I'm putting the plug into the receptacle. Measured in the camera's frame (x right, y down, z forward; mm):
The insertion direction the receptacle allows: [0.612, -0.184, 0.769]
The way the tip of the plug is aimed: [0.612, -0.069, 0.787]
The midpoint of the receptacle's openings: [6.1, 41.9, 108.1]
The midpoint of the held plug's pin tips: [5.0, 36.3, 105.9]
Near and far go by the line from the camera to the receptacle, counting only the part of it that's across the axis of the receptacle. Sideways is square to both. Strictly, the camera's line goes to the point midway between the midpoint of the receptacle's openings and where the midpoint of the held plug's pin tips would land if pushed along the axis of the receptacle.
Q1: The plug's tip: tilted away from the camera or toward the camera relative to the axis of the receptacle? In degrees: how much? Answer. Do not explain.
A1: 4.9 deg away
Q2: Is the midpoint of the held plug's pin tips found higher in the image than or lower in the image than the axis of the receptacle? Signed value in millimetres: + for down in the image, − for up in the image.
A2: -4
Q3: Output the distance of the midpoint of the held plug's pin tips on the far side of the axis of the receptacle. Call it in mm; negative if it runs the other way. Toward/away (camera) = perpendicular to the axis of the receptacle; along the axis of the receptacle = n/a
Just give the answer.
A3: -4
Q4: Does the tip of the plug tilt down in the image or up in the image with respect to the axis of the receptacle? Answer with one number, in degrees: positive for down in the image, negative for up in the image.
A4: 4.6
